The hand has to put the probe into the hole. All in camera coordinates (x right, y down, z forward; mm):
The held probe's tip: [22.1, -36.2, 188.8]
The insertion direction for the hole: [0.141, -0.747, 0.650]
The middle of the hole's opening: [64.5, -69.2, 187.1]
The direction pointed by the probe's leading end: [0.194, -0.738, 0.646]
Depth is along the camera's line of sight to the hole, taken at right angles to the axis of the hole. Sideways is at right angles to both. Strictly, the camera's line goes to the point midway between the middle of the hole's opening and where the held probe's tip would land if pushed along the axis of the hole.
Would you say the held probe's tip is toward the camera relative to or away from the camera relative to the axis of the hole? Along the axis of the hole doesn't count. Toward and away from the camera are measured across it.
away
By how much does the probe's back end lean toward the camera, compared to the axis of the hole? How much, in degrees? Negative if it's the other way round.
+1
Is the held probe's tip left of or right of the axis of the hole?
left
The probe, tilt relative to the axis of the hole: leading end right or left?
right
